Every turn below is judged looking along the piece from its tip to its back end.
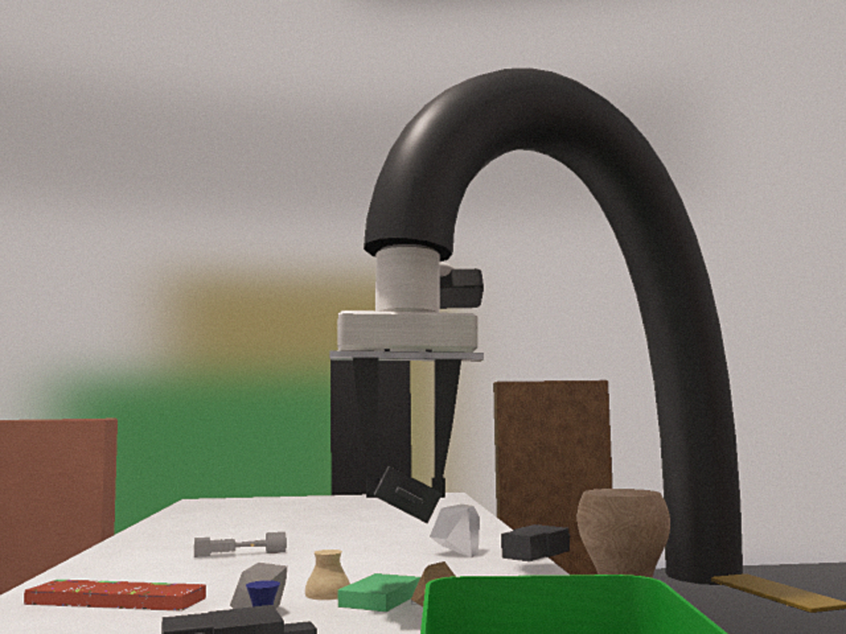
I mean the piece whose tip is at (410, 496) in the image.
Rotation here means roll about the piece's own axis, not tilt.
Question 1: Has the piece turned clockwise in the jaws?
Yes
